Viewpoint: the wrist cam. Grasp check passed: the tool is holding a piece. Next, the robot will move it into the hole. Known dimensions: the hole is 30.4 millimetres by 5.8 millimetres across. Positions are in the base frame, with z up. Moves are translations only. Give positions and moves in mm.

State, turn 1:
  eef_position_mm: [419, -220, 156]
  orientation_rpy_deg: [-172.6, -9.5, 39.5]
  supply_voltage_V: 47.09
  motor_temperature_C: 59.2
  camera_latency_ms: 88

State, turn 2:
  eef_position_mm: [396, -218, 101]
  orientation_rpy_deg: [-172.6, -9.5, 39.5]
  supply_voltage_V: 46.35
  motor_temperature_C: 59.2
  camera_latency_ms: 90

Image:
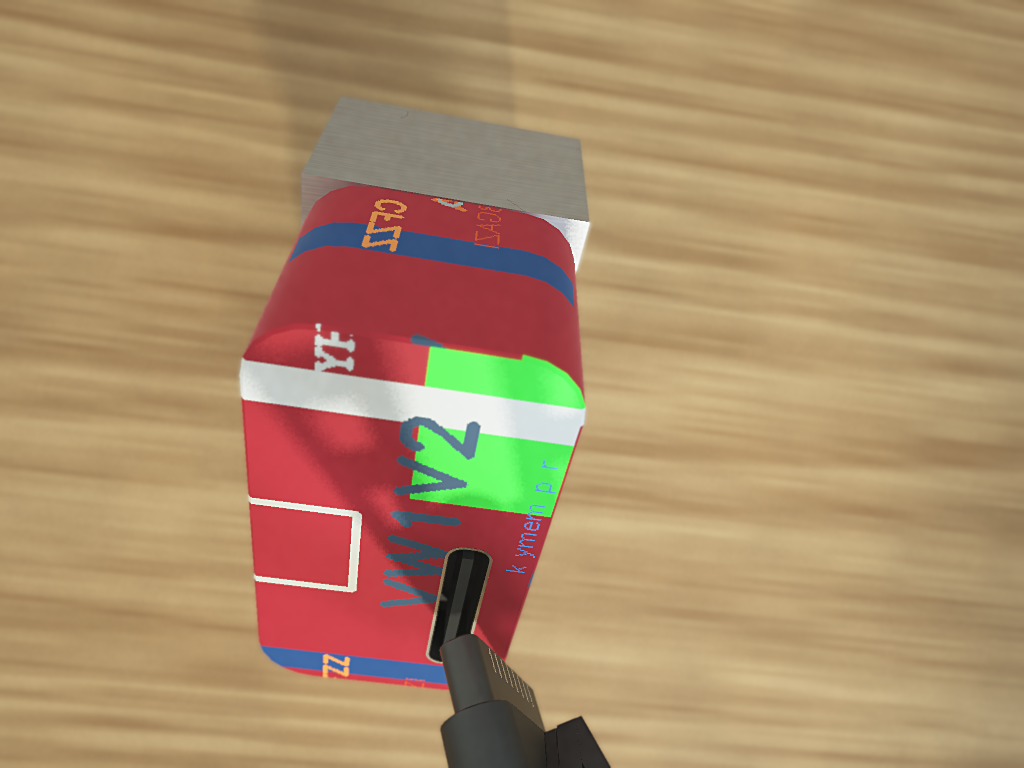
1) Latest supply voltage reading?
46.35 V

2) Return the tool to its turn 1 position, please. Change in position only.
[23, -2, 55]
